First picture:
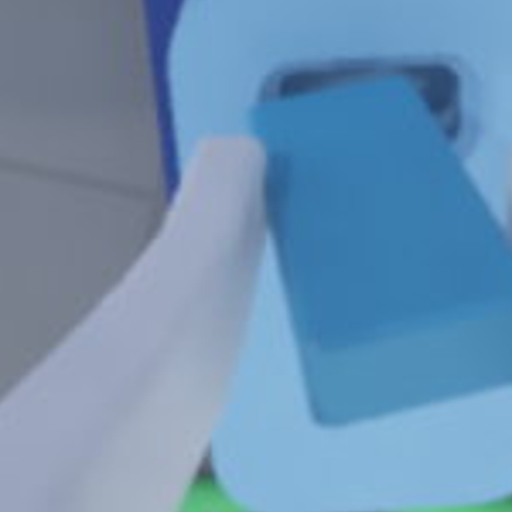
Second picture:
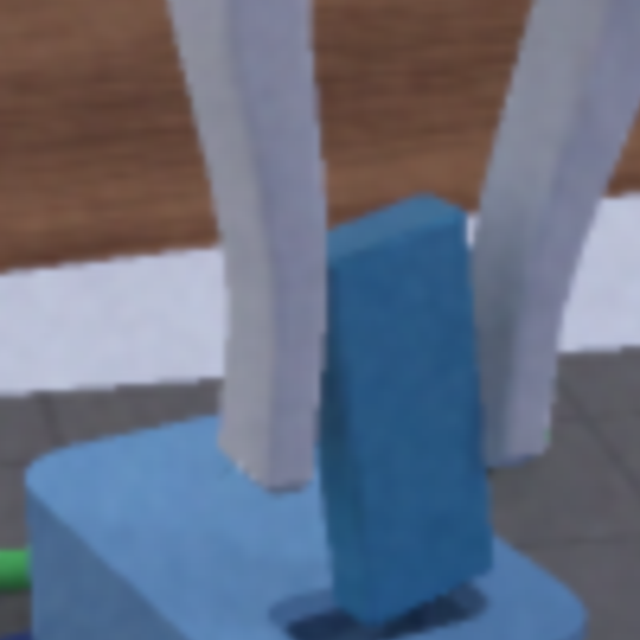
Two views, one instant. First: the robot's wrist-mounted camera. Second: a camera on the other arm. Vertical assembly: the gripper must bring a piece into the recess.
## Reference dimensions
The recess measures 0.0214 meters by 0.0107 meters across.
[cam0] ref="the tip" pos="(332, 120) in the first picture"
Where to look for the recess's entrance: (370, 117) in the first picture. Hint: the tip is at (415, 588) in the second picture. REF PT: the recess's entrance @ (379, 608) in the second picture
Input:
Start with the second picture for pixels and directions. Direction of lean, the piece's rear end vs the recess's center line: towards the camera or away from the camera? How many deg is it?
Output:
4 degrees towards
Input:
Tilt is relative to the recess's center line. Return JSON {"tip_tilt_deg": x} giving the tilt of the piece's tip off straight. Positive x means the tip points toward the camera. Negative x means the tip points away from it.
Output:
{"tip_tilt_deg": -4}
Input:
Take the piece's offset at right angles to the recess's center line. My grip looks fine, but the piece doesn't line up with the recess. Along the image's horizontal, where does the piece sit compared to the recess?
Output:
To the right of it.
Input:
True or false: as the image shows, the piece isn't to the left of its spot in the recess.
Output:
True
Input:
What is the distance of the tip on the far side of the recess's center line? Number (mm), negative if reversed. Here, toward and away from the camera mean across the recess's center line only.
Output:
2
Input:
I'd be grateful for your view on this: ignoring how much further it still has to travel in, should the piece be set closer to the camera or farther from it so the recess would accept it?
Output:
closer
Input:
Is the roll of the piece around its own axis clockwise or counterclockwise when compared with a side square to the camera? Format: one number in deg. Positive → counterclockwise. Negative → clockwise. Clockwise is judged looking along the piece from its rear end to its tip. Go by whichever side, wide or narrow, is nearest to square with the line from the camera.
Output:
34
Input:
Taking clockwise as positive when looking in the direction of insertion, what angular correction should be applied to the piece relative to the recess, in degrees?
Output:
6°
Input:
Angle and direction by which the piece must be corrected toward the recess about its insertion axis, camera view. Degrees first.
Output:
6° clockwise
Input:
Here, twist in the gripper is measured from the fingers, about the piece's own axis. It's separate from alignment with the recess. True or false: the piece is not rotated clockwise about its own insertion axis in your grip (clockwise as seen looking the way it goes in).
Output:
True
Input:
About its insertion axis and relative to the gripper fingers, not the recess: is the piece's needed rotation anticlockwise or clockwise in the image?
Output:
clockwise
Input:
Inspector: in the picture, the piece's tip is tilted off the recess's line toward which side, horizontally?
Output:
Right
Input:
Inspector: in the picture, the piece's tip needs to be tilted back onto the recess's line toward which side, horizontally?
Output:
Left
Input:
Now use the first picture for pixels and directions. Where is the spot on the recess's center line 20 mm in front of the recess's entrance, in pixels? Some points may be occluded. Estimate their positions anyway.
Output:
(383, 200)
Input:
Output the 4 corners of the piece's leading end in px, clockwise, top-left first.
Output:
(250, 108), (403, 77), (410, 131), (261, 162)
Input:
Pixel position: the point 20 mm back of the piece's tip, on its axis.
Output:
(367, 204)
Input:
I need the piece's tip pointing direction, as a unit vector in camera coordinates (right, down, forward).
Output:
[-0.20, -0.38, 0.90]
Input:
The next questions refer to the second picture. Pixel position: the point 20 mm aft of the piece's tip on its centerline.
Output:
(399, 436)
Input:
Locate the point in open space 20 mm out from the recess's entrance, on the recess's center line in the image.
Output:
(383, 450)
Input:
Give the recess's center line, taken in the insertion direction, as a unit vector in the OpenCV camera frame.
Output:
[0.00, 0.85, 0.53]
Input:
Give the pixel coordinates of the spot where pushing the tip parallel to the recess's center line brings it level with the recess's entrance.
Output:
(415, 602)
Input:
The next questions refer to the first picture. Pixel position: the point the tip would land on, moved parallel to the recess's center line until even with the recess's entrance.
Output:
(331, 113)
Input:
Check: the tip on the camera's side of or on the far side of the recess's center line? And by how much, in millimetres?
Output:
1 mm to the camera's side
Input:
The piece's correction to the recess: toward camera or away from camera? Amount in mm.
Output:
Away from camera, 1 mm.
